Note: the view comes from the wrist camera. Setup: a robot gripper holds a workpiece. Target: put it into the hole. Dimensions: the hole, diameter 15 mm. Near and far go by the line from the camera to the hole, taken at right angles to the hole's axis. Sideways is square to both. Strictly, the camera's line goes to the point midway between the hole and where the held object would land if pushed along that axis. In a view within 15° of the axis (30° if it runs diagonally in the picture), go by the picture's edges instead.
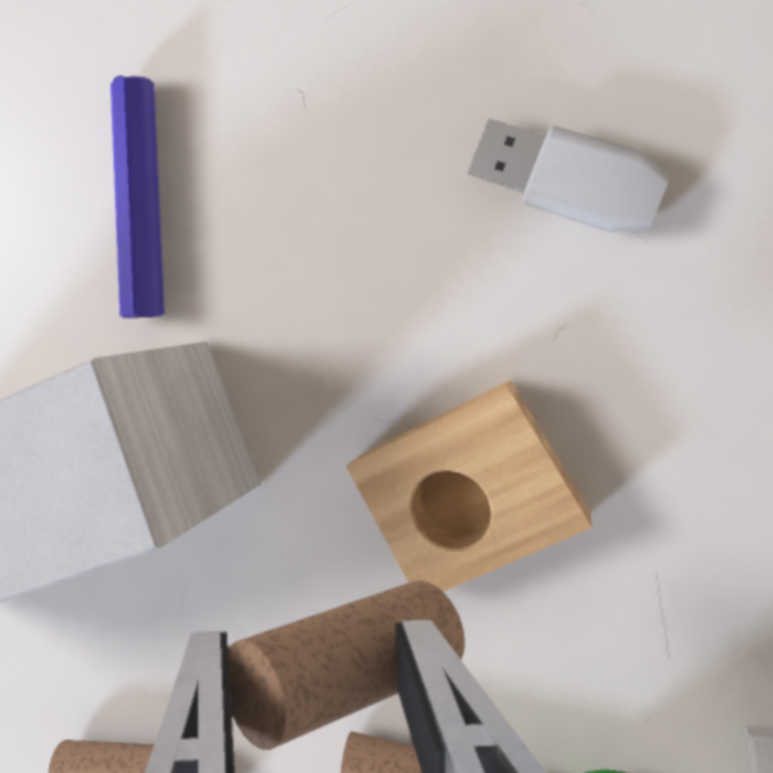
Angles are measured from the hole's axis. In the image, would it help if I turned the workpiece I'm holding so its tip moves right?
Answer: No
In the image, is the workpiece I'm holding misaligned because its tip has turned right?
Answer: Yes
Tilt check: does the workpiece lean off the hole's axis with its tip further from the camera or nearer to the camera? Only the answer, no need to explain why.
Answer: Nearer
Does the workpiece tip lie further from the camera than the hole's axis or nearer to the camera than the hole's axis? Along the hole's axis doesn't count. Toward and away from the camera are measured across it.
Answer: Further
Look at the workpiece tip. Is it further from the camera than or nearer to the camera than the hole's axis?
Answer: Further
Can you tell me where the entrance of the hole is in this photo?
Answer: (450, 509)
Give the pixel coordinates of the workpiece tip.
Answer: (429, 625)
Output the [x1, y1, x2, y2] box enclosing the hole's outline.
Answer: [412, 471, 490, 549]
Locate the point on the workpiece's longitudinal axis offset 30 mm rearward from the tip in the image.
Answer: (287, 680)
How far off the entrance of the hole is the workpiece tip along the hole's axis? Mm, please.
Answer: 33.3 mm
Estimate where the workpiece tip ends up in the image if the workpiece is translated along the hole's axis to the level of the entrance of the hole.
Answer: (455, 565)
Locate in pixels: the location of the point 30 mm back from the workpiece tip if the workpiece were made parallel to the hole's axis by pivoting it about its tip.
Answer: (394, 707)
